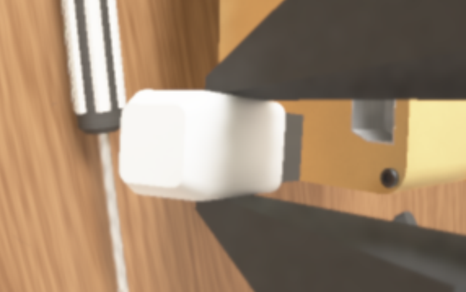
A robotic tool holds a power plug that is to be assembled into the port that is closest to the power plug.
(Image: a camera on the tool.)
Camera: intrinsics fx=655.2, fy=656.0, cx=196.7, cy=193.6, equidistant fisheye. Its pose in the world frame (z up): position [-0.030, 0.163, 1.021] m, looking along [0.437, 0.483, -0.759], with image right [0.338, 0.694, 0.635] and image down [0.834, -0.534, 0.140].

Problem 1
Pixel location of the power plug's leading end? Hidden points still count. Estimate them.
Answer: [276, 146]
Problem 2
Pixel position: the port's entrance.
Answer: [373, 112]
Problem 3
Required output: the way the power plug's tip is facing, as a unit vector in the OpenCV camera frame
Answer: [0.53, -0.06, 0.85]
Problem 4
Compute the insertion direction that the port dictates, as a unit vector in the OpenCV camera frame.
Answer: [0.77, -0.10, 0.63]
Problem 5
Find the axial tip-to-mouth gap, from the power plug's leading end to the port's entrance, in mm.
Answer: 42.3 mm
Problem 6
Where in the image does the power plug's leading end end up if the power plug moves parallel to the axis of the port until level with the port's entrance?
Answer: [372, 139]
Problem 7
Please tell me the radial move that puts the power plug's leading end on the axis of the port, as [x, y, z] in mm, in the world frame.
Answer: [-7.3, 3.7, -0.1]
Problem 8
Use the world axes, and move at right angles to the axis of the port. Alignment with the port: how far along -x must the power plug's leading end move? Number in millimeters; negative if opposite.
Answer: +7.3
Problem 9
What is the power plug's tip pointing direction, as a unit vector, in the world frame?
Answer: [0.50, 0.81, -0.31]
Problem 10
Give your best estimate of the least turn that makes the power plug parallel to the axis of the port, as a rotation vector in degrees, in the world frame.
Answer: [16, -8, 5]
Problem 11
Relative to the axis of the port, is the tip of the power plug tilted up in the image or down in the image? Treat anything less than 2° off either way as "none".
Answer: Down
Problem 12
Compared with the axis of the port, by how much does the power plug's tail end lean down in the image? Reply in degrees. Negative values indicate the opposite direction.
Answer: -3
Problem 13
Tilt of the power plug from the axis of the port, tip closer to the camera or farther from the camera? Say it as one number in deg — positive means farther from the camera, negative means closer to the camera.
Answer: +19
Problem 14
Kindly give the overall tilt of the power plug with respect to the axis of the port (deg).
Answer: 19°
